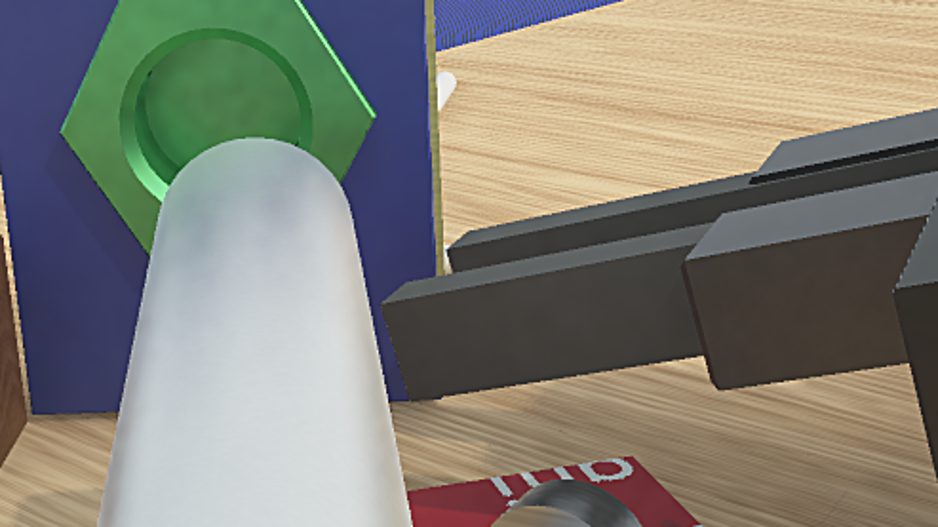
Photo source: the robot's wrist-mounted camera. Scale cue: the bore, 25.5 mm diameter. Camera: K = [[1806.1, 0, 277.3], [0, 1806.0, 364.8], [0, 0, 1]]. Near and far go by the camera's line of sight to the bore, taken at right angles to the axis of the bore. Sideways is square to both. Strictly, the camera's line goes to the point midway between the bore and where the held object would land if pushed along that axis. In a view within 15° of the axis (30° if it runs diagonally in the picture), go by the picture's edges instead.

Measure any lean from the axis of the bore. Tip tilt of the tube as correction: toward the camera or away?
As correction, the tip should be tilted 4° toward the camera.
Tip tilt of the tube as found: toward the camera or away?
As found, the tip is tilted 4° away from the camera.
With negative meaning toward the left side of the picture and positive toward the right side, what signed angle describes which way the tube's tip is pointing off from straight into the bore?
-4°
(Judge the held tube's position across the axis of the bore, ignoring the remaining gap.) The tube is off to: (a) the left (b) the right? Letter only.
b
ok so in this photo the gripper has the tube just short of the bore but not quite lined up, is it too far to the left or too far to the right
too far to the right
